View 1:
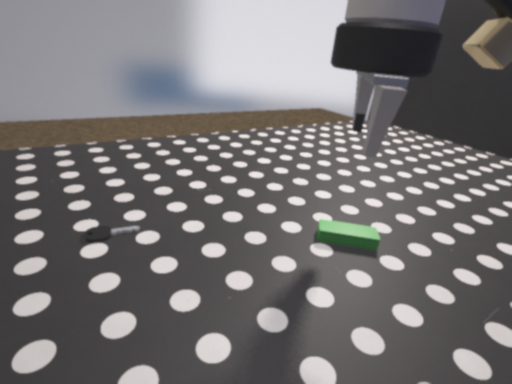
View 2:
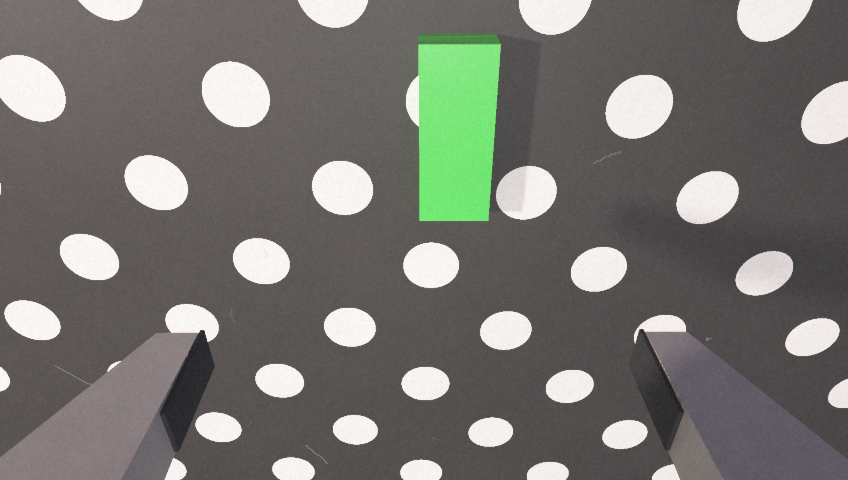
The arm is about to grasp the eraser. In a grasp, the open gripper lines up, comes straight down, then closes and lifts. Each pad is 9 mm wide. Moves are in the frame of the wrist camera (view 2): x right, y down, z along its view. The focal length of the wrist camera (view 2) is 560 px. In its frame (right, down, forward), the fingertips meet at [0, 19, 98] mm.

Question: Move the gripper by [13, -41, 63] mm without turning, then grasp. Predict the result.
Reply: The fingers miss it, and close on air.
